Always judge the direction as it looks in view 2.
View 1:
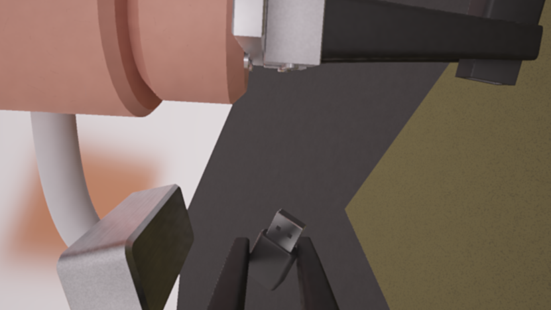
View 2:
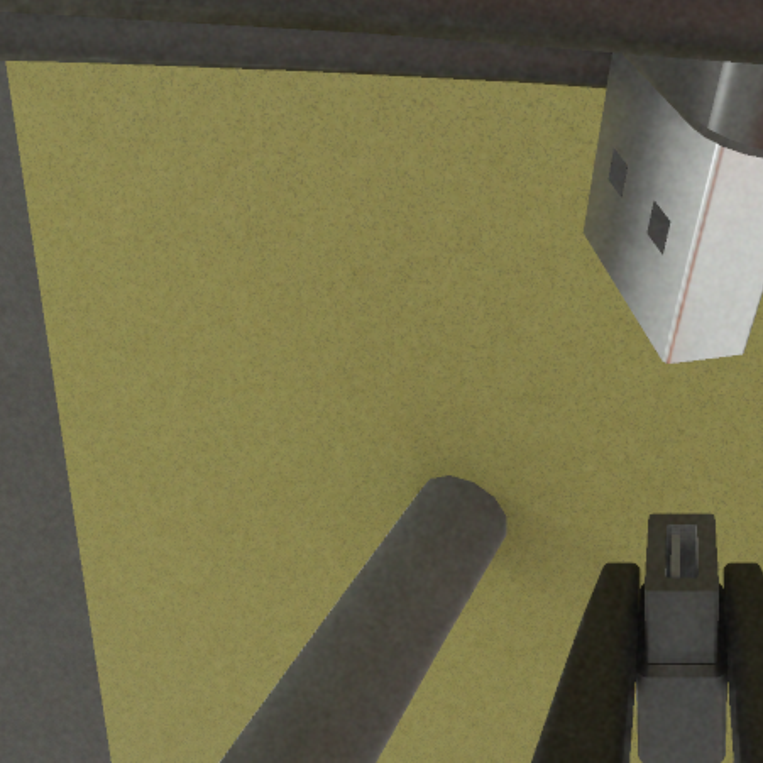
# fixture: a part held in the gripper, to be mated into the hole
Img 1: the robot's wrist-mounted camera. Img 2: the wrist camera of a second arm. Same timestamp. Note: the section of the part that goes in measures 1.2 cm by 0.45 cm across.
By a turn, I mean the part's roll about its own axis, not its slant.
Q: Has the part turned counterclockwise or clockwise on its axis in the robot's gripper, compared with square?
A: counterclockwise
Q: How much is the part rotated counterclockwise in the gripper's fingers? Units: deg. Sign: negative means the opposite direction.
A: +28
